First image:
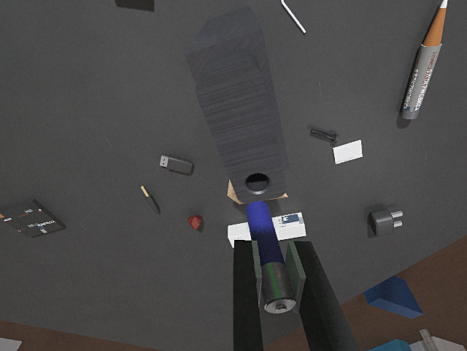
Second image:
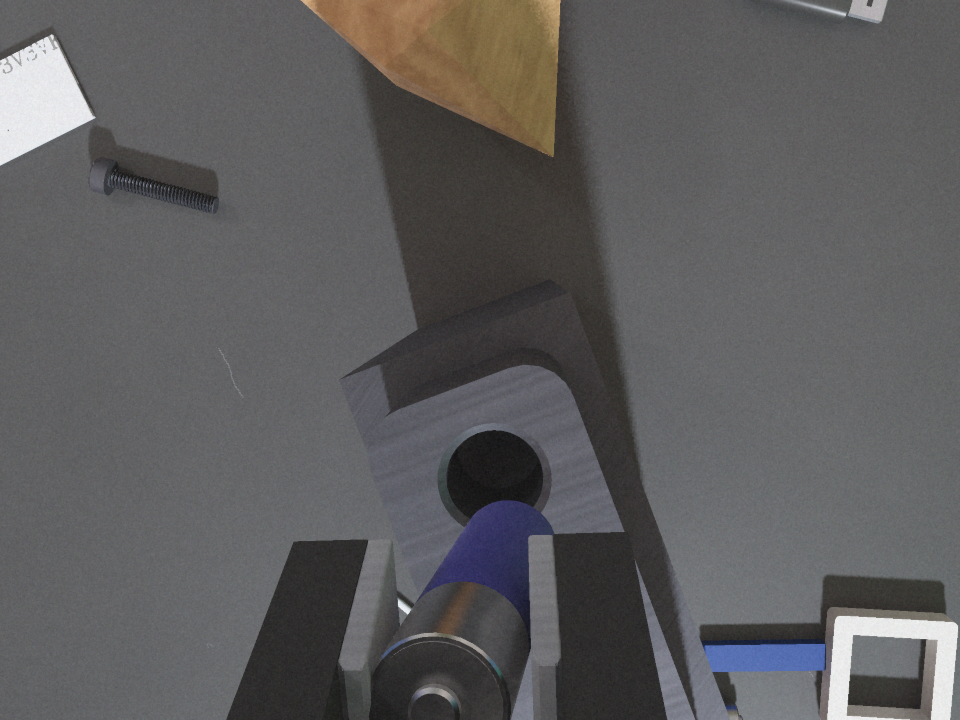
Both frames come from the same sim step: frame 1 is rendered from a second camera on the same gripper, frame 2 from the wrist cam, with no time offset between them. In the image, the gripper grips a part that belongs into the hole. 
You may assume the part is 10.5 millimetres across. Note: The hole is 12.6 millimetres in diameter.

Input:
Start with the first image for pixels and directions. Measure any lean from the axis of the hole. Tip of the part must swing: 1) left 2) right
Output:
2
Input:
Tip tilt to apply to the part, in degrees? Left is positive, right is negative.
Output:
-5.9°
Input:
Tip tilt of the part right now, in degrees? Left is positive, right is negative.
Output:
+5.9°
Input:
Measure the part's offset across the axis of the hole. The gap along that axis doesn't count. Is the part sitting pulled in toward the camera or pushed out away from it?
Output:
Pulled in toward the camera, 3.5 mm.
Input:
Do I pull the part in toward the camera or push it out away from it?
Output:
Push it out away from the camera, 3.5 mm.
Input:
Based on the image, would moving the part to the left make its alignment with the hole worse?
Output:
Yes
